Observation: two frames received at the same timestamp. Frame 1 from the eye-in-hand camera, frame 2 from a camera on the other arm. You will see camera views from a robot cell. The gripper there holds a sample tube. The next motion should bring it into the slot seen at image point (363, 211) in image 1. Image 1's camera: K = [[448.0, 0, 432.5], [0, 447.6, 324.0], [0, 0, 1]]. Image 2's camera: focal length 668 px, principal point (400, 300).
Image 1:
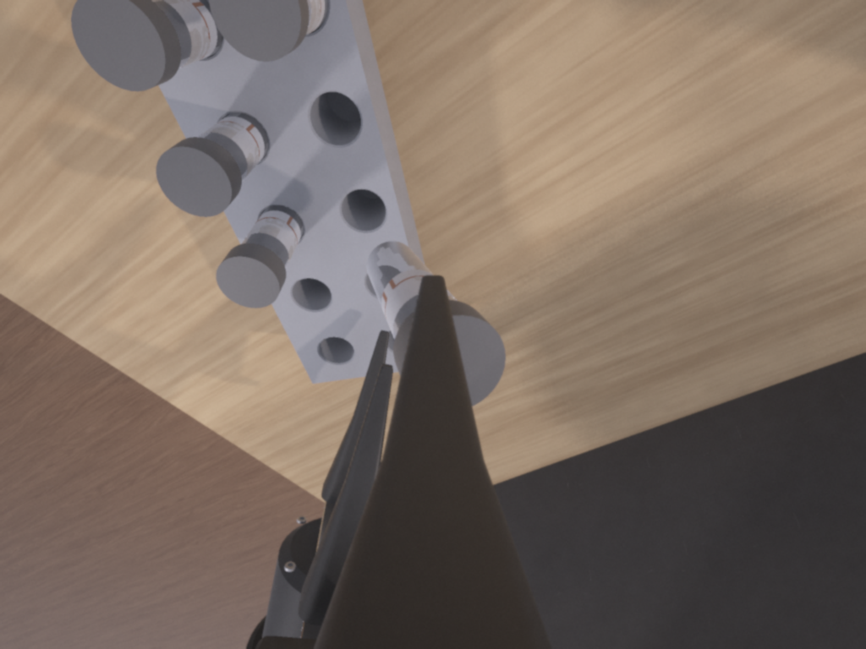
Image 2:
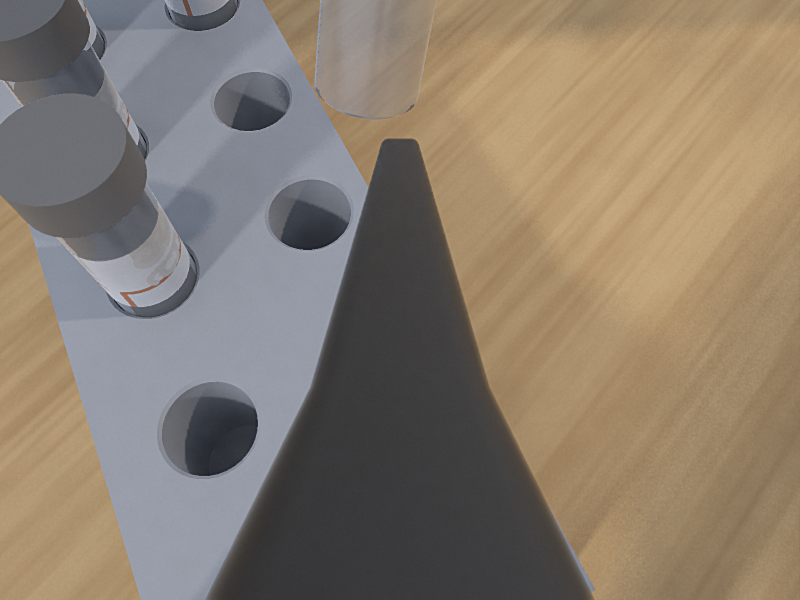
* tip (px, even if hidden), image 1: (391, 265)
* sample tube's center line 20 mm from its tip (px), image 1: (400, 279)
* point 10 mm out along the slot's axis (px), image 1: (360, 220)
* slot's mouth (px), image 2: (309, 212)
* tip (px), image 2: (365, 93)
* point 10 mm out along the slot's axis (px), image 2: (303, 189)
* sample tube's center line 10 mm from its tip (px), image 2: (372, 45)
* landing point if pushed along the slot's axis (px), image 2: (374, 210)
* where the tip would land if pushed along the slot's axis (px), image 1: (398, 219)
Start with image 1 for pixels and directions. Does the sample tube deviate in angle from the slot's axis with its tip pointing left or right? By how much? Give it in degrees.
9° left
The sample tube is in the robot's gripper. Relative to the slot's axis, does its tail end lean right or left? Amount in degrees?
9° right
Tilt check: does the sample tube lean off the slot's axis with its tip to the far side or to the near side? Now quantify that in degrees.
19° to the far side
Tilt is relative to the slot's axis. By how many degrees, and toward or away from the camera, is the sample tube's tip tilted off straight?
19 degrees, away from the camera.
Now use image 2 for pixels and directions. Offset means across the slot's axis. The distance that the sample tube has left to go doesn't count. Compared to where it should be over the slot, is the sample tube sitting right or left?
right
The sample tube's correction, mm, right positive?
-16.3 mm
